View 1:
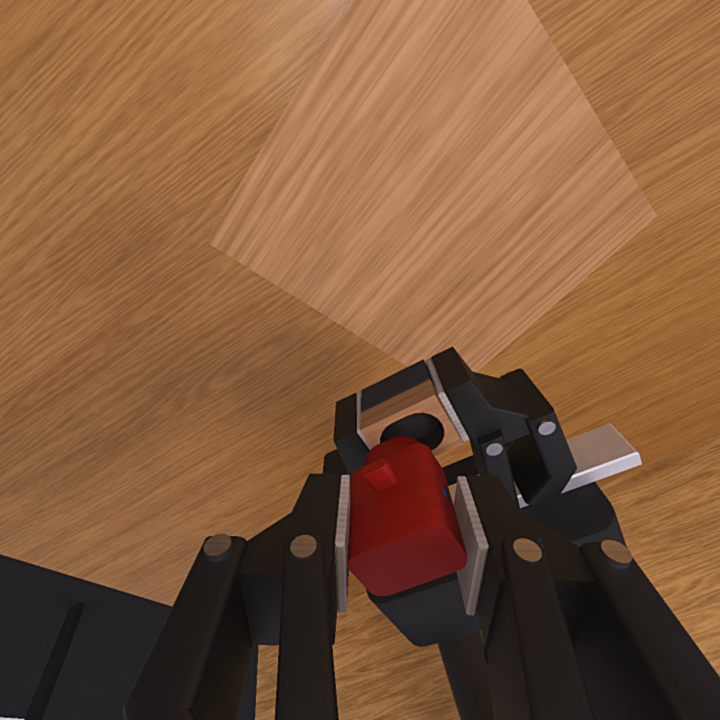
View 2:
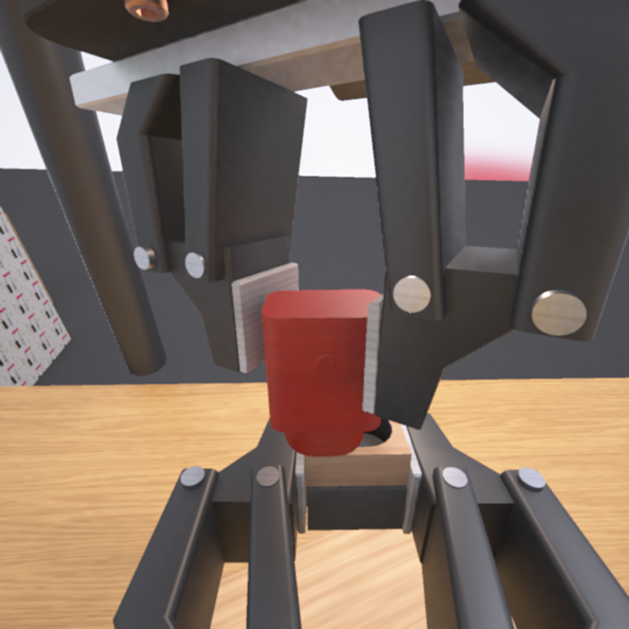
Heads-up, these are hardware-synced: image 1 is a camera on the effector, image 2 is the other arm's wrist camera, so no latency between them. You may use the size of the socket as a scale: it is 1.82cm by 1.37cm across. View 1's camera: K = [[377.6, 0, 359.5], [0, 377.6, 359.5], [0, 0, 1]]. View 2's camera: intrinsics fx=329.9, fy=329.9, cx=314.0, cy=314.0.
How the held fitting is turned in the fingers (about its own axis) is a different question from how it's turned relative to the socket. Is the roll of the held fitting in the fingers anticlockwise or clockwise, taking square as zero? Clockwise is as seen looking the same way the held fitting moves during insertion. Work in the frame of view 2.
anticlockwise
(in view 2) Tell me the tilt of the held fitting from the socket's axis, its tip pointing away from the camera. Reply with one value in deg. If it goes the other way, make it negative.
2
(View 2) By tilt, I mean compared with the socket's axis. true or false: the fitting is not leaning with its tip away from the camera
false
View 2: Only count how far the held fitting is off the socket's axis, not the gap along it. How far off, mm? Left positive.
6.8 mm
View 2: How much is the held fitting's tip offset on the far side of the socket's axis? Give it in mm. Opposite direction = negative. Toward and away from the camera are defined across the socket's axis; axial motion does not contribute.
-4.1
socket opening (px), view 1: [411, 437]
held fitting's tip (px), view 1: [394, 457]
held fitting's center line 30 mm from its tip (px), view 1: [406, 552]
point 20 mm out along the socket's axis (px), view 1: [421, 489]
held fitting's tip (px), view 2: [324, 435]
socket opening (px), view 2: [353, 426]
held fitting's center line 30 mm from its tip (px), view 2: [324, 313]
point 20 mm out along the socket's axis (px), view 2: [356, 351]
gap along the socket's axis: 0.4 mm
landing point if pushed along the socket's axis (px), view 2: [324, 436]
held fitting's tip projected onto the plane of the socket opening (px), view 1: [394, 456]
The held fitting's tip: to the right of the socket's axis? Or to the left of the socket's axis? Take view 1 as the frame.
left
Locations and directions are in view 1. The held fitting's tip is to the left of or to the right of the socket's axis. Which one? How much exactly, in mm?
left, 5.4 mm
